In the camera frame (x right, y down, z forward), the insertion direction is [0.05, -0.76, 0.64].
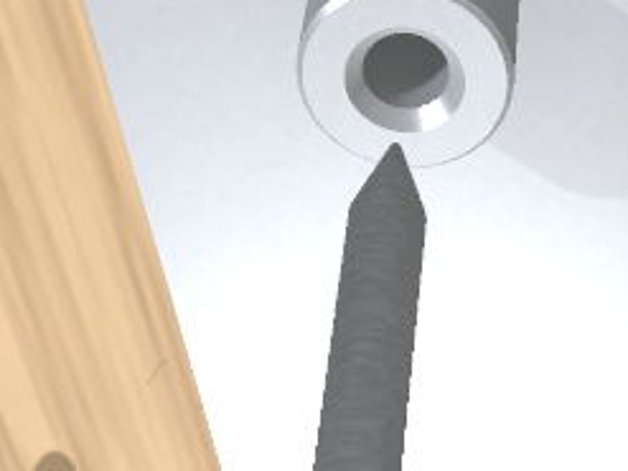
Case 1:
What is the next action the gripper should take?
It's lined up and straight, so push it straight in.
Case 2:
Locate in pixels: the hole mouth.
(404, 81)
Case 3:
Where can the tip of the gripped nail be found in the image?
(395, 147)
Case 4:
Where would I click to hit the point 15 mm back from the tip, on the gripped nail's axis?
(375, 313)
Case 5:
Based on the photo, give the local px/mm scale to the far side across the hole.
14.2
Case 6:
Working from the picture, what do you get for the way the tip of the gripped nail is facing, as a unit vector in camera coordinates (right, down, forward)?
[0.04, -0.76, 0.65]
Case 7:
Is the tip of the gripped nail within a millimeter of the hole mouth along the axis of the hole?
No
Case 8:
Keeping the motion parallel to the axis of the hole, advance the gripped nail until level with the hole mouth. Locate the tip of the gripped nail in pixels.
(404, 80)
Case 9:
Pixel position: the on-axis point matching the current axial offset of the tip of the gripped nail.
(396, 148)
